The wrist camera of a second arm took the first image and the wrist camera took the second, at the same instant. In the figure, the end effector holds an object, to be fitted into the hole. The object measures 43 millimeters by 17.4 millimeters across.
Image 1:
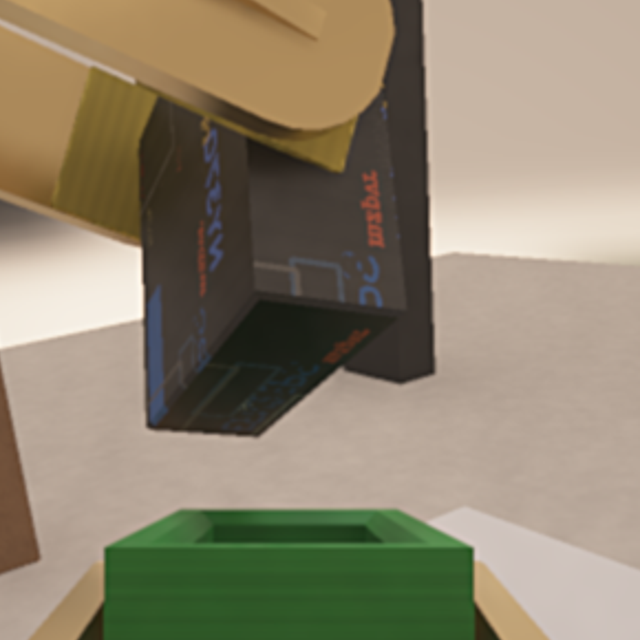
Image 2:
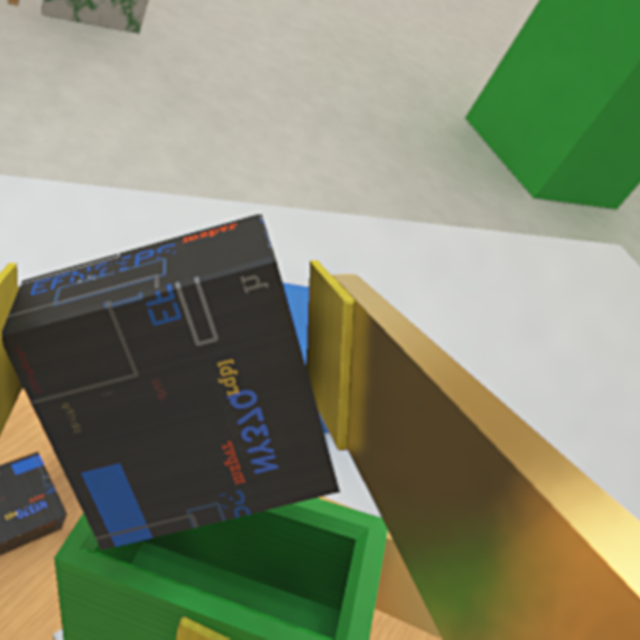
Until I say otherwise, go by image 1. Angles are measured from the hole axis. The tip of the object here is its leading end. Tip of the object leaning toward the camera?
Yes

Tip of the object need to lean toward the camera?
No

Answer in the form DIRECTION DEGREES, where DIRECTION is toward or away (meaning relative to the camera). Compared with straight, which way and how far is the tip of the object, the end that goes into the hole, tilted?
toward 17

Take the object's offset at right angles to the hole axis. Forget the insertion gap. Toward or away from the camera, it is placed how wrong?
Too far away from the camera

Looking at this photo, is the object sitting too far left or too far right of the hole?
It's sitting too far left.

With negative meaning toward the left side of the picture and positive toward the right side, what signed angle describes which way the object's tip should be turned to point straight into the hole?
-3°
